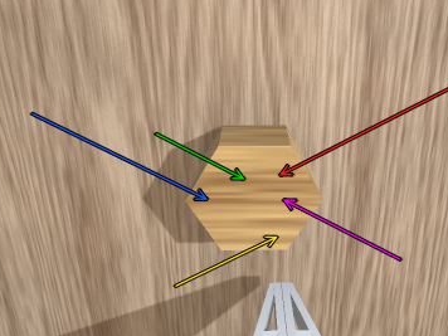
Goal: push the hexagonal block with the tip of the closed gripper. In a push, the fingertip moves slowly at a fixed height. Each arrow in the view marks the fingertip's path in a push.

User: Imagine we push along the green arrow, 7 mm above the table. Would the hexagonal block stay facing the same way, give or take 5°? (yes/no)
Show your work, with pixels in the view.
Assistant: The push goes from (156, 133) to (243, 178).
In the view, it goes mostly right.
The center of mass is at (254, 186).
The push's line passes through the center of mass.
Pushing right, through the center of mass, slides it with almost no turn.
Answer: yes
